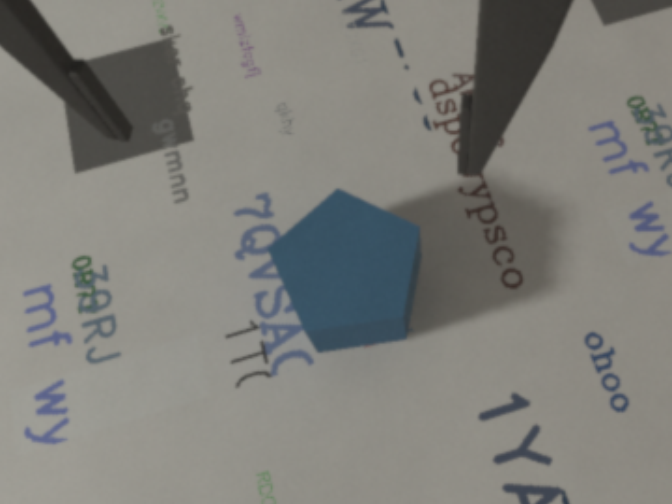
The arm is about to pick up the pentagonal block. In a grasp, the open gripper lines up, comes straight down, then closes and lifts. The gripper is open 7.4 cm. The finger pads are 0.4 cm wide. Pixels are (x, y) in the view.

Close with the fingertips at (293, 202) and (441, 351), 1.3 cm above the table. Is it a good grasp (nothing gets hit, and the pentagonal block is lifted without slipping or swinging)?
Yes.
